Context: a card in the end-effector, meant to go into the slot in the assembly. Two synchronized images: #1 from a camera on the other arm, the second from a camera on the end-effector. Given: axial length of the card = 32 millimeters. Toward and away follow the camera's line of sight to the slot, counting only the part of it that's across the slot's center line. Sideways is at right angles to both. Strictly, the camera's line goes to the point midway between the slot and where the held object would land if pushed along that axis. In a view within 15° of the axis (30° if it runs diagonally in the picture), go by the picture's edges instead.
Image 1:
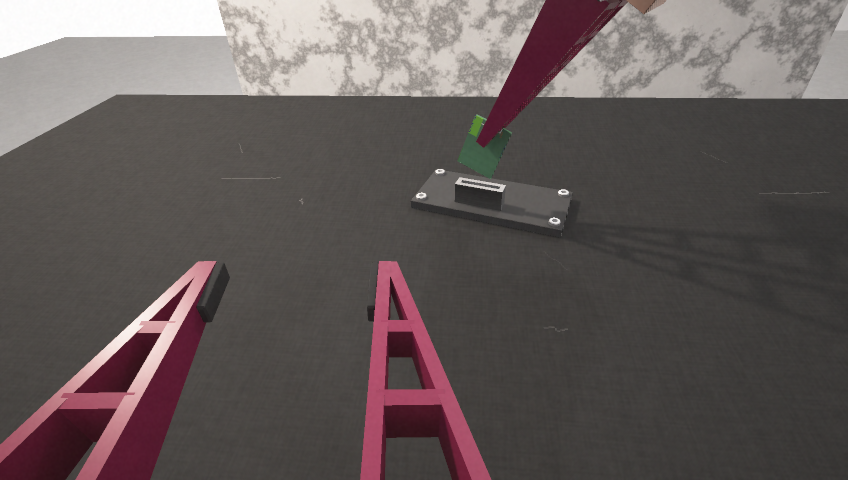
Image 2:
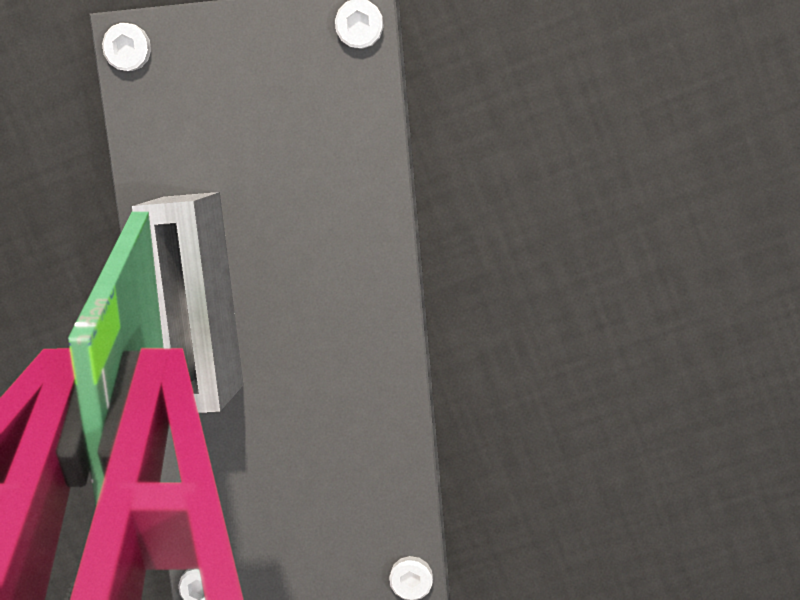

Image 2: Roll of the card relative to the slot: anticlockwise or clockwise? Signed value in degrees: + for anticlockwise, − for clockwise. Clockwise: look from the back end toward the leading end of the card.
-6.7
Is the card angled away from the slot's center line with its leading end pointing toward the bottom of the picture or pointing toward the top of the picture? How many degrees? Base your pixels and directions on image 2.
Up, 18.4°
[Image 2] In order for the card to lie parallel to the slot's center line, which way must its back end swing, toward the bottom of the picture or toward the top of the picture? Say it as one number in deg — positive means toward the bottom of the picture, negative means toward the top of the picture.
-18.4
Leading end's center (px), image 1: x=474, y=169
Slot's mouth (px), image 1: x=480, y=184
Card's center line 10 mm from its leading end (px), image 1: x=480, y=155
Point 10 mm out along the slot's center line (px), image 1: x=481, y=170
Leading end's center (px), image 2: x=150, y=293
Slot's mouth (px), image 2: x=176, y=310
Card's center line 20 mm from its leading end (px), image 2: x=118, y=374
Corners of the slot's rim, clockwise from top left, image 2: x=153, y=224, x=176, y=222, x=198, y=393, x=177, y=395
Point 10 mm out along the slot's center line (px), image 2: x=153, y=325
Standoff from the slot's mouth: 10 mm
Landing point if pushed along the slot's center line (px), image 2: x=173, y=280
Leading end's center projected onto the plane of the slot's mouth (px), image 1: x=473, y=183
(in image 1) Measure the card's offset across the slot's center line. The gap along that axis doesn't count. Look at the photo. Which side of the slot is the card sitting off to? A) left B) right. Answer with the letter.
A
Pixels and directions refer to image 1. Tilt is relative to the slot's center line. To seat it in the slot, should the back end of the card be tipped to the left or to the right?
left
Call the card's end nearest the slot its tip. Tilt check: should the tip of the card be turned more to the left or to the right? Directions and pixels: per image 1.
right
